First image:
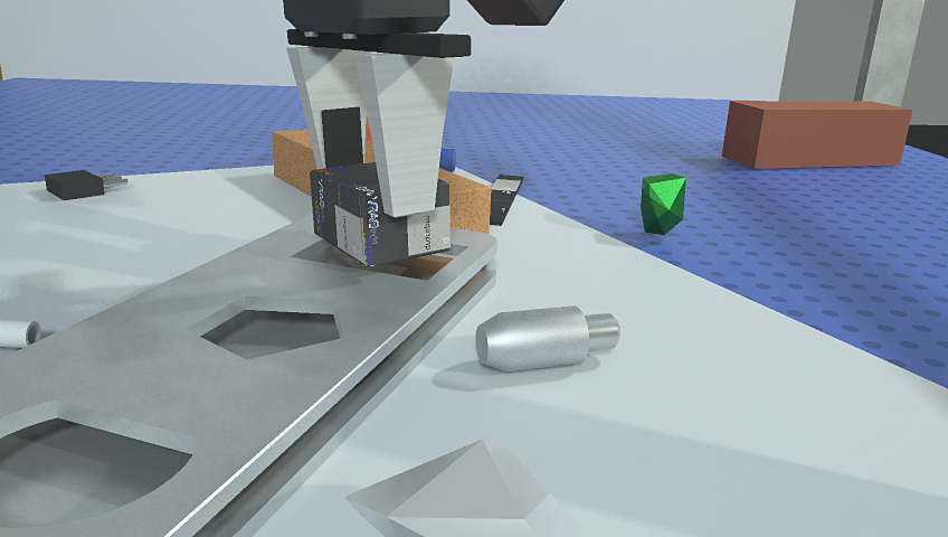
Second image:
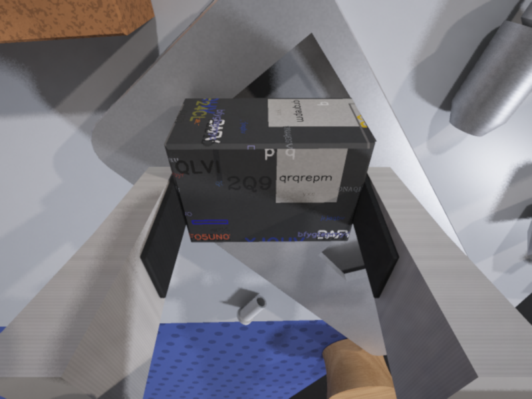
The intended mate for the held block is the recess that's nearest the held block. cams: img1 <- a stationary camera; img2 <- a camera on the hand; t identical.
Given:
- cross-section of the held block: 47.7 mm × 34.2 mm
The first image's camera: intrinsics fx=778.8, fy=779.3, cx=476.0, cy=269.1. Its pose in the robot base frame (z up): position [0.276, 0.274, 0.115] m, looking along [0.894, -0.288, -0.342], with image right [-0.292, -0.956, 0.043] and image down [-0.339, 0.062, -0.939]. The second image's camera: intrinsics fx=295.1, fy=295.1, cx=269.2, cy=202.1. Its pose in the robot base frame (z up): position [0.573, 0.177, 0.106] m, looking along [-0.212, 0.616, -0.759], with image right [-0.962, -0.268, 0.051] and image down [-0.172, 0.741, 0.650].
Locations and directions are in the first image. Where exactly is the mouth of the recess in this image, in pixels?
[382, 251]

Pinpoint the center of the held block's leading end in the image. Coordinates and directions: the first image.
[380, 243]

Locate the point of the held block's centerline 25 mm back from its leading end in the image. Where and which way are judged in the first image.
[376, 178]

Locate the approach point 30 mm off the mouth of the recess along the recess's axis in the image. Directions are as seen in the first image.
[382, 174]

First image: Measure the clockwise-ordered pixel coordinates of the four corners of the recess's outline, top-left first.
[289, 256], [344, 227], [468, 246], [427, 280]

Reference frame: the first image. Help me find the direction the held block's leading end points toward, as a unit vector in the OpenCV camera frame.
[0.01, 0.94, 0.33]

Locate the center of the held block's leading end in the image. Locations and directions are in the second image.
[268, 147]

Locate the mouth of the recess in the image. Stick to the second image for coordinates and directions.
[275, 144]

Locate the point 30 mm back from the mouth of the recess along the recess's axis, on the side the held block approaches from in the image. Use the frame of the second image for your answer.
[283, 203]

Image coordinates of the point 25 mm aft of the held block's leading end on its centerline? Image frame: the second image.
[269, 198]

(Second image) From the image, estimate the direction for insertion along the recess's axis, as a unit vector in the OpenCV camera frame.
[-0.05, -0.65, 0.76]

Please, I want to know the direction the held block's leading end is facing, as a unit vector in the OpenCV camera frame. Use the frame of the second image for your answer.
[-0.01, -0.68, 0.73]

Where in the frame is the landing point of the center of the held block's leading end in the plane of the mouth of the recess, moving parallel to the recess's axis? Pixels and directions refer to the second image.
[268, 143]

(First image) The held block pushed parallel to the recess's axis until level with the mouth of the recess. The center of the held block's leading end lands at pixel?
[380, 249]

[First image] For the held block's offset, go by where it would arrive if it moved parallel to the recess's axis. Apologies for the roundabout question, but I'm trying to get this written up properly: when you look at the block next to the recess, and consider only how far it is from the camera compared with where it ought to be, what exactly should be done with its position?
Move it closer to the camera

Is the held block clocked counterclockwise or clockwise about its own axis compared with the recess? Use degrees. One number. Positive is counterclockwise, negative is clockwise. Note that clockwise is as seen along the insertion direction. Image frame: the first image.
-38

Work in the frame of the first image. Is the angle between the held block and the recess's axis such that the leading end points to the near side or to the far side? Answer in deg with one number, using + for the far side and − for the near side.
-1

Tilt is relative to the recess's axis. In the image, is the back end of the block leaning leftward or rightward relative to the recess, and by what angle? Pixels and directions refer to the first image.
Leftward, 3°

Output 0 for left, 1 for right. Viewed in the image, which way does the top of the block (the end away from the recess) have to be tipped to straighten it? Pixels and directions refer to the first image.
1

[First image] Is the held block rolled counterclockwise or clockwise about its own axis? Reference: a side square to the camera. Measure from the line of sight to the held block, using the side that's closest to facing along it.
counterclockwise

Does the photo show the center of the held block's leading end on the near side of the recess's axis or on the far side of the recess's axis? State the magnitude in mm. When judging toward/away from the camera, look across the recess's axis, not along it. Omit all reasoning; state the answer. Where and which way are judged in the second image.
near side, 0.7 mm
